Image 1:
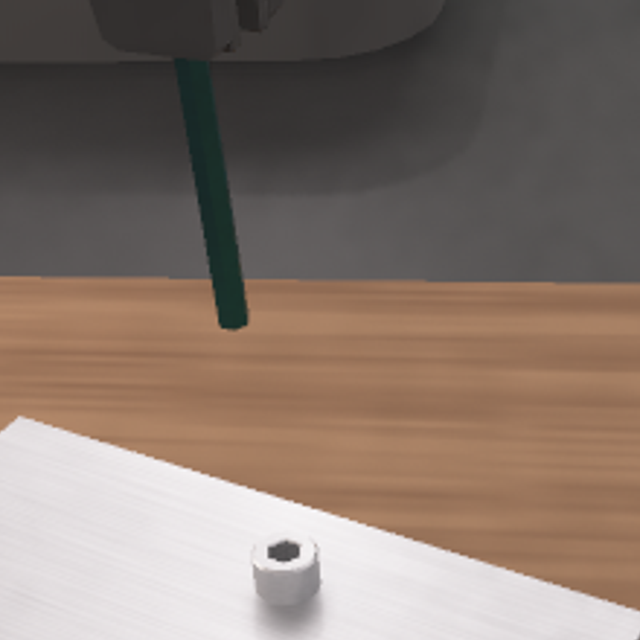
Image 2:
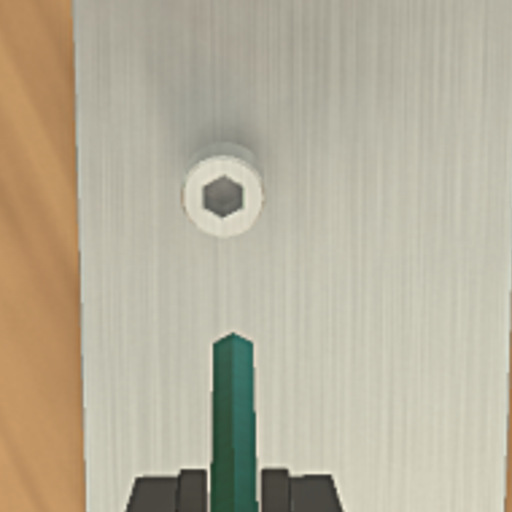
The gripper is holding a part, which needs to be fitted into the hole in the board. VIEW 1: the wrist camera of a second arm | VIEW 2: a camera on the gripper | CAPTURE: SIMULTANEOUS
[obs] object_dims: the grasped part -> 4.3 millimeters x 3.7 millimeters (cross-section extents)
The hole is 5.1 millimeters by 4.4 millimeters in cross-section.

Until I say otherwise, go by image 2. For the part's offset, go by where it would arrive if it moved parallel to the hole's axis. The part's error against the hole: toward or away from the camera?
Away
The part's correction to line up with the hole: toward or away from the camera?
Toward
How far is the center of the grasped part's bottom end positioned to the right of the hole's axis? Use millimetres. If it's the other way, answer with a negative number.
1.7
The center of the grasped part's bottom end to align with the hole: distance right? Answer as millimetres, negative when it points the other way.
-1.7
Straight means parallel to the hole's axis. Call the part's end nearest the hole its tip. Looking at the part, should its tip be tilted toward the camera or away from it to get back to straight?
away
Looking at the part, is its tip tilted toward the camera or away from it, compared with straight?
toward
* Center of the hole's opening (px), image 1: x=284, y=550
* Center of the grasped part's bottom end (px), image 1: x=234, y=323
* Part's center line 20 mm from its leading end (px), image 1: x=211, y=181
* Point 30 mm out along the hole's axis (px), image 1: x=267, y=373
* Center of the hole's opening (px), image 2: x=223, y=197
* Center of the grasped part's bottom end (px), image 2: x=233, y=352
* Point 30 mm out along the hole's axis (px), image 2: x=218, y=290
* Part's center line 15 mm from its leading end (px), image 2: x=233, y=426
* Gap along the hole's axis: 37.7 mm
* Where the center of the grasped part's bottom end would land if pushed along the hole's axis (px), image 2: x=236, y=224
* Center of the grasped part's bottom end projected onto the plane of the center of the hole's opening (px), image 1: x=259, y=550
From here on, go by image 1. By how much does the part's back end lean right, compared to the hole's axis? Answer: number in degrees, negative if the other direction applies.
-3
